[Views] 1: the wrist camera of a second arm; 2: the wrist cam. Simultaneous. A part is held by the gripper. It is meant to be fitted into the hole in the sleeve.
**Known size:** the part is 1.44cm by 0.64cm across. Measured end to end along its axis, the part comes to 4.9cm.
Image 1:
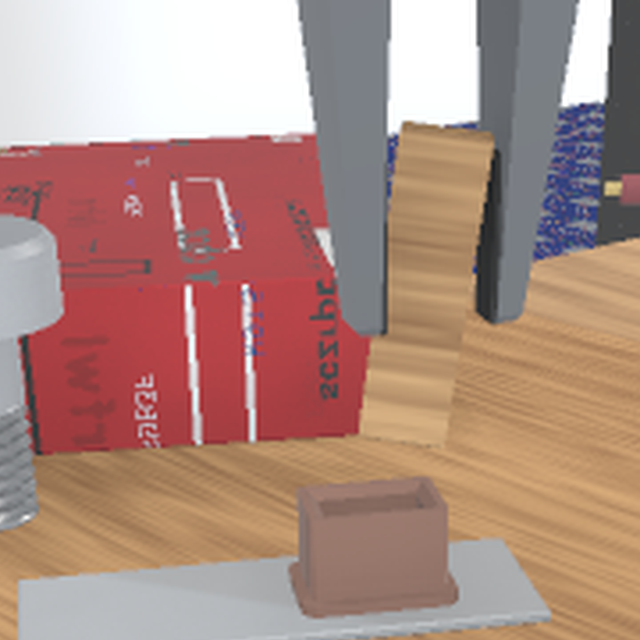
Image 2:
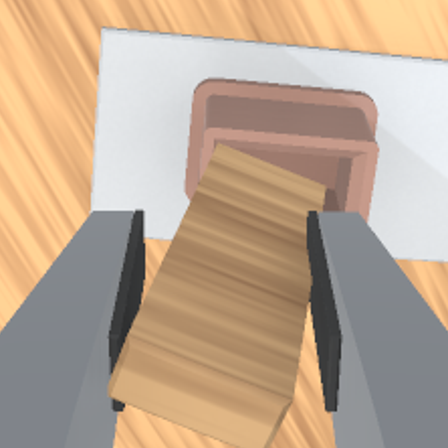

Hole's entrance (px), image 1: x=371, y=498
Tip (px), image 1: x=401, y=438
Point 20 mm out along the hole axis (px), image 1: x=370, y=385
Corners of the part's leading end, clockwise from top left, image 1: x=363, y=427, x=441, y=439, x=440, y=449, x=361, y=437
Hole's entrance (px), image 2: x=286, y=190
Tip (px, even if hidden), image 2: x=263, y=185
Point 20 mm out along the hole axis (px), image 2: x=295, y=253
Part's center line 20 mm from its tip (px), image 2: x=242, y=253
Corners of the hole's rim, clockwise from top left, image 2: x=225, y=150, x=354, y=162, x=344, y=227, x=218, y=217
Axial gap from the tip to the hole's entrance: 0.012 m
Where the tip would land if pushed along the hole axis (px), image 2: x=260, y=151
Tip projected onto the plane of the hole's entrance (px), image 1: x=401, y=507
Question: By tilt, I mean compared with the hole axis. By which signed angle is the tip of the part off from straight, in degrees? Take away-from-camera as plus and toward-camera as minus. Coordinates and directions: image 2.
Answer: +1.7°
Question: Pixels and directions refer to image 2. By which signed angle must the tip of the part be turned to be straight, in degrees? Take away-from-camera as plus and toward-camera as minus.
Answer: -1.7°
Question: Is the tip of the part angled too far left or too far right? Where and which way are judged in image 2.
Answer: Too far right
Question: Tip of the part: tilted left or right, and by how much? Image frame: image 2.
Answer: Right by 8.2°
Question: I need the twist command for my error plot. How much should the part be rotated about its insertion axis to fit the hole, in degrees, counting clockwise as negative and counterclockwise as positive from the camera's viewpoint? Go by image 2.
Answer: 14.7°
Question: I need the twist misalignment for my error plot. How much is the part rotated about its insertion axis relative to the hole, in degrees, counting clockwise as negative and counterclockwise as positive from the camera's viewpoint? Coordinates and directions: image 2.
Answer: -14.7°
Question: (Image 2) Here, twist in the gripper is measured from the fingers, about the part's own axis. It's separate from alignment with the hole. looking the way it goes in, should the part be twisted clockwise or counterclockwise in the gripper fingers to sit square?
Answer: counterclockwise
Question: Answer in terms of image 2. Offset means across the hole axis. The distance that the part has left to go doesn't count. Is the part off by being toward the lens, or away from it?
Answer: Toward the lens, 6 mm.
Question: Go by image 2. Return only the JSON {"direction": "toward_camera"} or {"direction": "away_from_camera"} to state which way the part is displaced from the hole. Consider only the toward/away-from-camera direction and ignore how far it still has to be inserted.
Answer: {"direction": "toward_camera"}
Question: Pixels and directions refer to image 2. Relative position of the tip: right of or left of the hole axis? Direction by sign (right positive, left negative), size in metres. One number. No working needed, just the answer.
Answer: -0.003
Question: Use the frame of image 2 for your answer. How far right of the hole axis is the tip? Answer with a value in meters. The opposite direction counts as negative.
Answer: -0.003
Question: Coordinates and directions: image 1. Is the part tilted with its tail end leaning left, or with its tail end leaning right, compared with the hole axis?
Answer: Right
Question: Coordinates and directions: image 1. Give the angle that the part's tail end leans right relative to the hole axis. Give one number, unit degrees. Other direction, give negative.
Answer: 8.2
